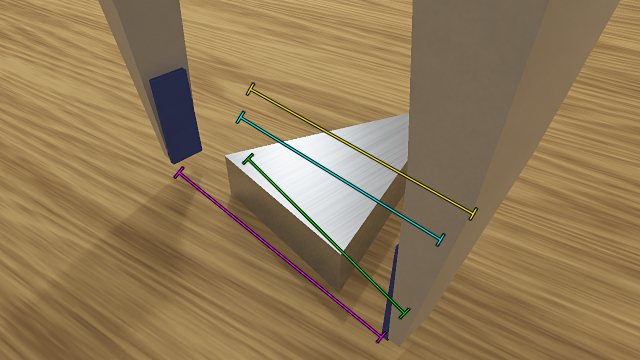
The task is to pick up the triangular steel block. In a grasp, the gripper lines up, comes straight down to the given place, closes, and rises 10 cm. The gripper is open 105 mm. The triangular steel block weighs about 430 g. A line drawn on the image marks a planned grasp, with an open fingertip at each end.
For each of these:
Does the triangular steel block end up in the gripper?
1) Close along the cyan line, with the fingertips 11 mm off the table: Yes.
